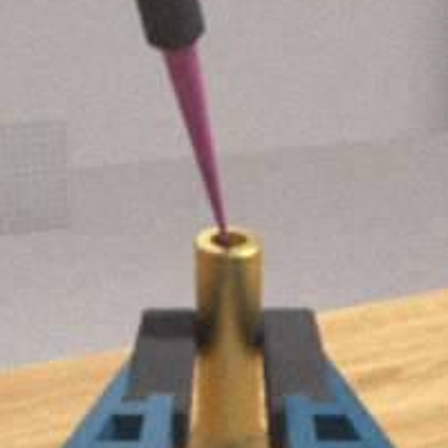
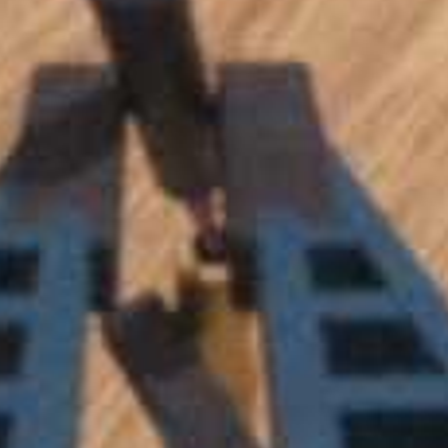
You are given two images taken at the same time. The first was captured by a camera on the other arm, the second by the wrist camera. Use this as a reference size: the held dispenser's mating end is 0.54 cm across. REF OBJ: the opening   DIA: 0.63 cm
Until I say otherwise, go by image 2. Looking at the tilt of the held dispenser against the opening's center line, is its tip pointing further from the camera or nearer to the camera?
Further
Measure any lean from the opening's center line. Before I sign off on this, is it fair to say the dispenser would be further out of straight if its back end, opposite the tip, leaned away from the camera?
No
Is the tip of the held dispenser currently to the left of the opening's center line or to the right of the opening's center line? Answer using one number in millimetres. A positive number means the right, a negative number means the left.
-0.1
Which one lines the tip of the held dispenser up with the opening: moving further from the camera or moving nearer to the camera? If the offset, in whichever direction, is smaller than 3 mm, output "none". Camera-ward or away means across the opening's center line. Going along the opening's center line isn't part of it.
none
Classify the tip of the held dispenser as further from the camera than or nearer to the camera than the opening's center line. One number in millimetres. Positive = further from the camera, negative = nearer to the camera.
-0.8
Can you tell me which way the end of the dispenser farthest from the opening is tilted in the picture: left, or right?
Left
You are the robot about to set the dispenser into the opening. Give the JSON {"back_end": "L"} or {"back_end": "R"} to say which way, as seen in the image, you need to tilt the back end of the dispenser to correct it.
{"back_end": "R"}
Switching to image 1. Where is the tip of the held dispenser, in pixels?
x=225, y=240
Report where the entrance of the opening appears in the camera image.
x=228, y=239
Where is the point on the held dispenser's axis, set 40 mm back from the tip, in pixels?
x=169, y=8
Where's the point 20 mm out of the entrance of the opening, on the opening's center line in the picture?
x=228, y=123
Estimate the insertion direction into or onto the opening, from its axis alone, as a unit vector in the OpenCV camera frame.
[0.00, 0.90, 0.44]
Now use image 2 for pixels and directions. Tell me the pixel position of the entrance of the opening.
x=214, y=245
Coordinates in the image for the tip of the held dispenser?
x=213, y=250
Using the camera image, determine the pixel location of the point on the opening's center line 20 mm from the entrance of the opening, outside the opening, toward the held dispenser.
x=216, y=167
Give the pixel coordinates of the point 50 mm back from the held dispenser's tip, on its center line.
x=177, y=125
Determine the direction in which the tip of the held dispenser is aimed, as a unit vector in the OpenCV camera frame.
[0.10, 0.44, 0.89]
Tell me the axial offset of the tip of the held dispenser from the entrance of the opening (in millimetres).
0.3 mm
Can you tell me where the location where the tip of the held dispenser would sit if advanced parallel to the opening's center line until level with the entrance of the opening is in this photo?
x=213, y=251
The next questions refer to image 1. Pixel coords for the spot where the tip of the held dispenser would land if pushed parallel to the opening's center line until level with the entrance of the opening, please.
x=225, y=241
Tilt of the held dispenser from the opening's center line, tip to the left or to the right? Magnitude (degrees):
Right, 11°
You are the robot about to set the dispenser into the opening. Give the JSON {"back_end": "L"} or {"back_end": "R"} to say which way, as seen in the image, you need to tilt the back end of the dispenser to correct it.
{"back_end": "R"}
